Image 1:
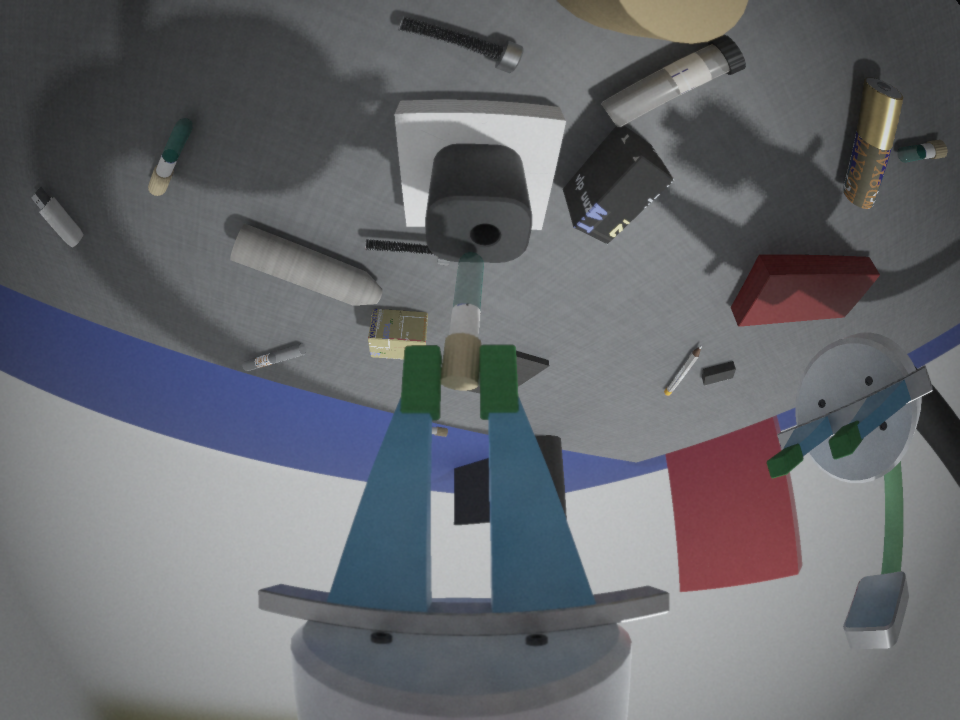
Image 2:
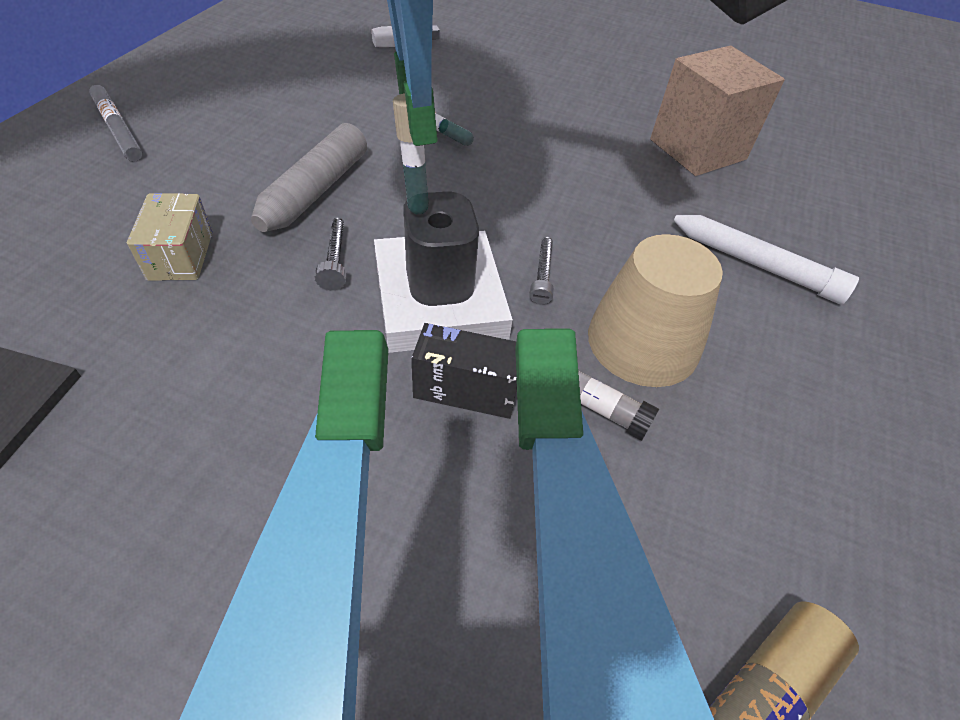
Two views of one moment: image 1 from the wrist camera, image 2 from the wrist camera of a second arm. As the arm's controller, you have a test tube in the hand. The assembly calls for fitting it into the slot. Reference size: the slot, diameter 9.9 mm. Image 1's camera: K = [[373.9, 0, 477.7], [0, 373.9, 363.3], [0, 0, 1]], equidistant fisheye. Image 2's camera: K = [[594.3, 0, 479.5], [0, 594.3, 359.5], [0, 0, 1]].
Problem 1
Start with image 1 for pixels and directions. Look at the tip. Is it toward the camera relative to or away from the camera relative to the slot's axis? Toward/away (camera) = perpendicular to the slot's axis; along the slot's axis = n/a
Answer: away

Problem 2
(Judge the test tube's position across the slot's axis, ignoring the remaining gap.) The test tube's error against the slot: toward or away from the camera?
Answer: Away

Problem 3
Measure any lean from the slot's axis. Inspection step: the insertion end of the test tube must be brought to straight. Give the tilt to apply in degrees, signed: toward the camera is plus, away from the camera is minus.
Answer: -3°

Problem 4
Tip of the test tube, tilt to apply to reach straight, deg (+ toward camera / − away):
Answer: -3°

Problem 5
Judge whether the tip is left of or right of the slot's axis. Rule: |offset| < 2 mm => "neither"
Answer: left

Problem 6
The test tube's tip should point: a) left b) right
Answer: a

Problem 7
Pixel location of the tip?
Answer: (472,255)

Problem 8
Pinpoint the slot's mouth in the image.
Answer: (484,235)

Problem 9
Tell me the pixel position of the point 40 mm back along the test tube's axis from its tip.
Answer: (461,359)

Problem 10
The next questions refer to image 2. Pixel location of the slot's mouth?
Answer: (440,219)

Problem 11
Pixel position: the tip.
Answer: (419,212)

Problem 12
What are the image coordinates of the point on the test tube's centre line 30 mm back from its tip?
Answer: (412,145)

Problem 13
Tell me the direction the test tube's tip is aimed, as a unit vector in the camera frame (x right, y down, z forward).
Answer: [0.01, 0.67, 0.75]

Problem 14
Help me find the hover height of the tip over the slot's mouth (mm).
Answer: 1 mm

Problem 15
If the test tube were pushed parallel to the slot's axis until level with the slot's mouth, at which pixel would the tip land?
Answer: (419,215)

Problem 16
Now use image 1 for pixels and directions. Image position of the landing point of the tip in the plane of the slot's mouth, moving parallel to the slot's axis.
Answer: (472,252)

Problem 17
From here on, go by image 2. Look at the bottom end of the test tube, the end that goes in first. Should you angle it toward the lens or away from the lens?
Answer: away

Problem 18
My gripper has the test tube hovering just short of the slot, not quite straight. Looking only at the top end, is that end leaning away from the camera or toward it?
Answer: Away from the camera.

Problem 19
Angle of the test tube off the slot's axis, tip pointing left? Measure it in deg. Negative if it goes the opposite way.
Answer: -4
